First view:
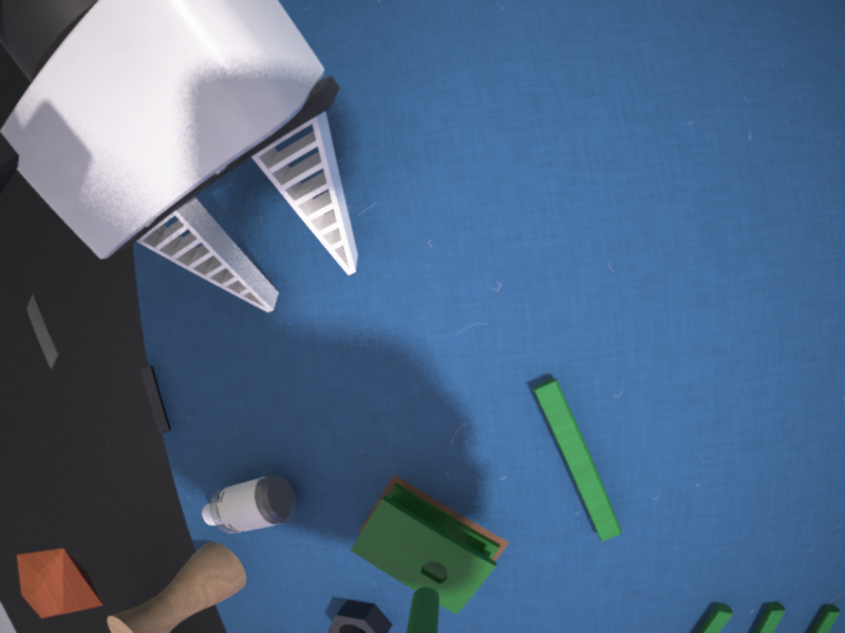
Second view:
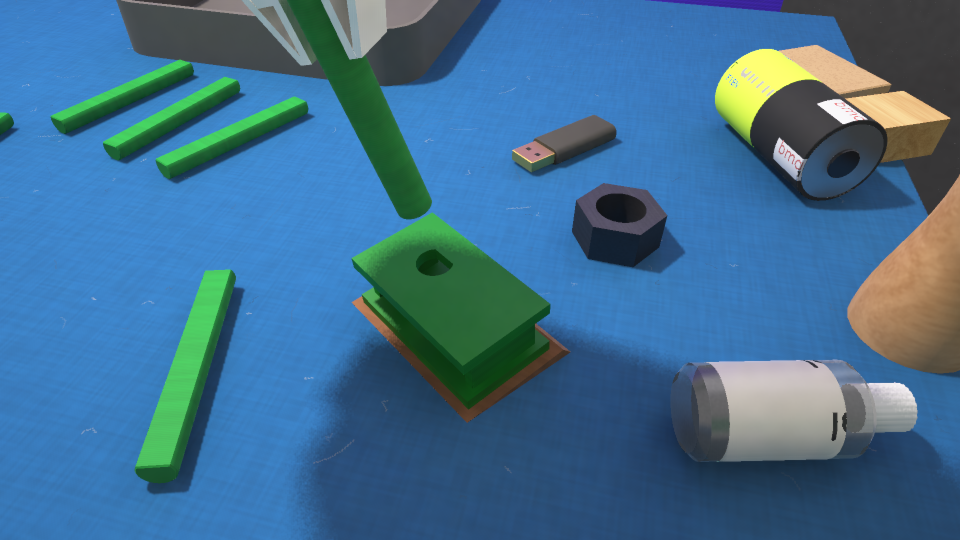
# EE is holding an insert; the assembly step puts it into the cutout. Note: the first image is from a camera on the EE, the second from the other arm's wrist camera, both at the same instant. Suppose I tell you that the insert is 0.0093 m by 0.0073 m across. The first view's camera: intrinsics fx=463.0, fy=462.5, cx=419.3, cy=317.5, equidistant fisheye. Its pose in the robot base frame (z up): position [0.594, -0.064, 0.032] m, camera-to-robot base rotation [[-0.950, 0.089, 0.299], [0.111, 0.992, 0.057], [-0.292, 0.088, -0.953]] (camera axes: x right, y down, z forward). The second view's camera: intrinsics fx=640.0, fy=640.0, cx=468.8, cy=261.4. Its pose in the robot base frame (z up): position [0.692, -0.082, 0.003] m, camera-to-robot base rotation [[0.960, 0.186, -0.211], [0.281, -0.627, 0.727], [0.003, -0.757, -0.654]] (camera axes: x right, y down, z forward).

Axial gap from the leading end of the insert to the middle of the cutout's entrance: 21 mm
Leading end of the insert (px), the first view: (426, 598)
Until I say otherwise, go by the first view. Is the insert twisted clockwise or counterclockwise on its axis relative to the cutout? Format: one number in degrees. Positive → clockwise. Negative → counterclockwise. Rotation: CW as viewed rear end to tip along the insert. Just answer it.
-28
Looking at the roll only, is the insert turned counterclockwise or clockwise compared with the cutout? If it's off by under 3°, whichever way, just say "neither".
Counterclockwise
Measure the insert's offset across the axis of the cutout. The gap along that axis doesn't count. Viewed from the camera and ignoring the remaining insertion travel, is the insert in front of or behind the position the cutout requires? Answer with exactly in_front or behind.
in_front
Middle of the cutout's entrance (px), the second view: (434, 262)
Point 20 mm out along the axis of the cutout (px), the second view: (426, 206)
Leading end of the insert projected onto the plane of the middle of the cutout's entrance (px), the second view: (425, 266)
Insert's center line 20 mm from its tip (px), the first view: (422, 626)
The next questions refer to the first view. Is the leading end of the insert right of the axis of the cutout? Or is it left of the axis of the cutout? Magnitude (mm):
Right, 1 mm
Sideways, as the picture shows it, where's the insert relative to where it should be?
Too far right
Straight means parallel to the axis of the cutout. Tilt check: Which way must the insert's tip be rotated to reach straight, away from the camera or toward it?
The tip must be rotated 10° toward the camera.
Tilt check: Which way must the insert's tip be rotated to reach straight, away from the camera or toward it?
The tip must be rotated 10° toward the camera.
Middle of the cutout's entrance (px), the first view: (434, 573)
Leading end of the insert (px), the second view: (415, 207)
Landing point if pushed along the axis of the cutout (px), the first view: (439, 568)
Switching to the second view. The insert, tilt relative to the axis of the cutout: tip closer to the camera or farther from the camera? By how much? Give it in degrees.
Farther, 1°
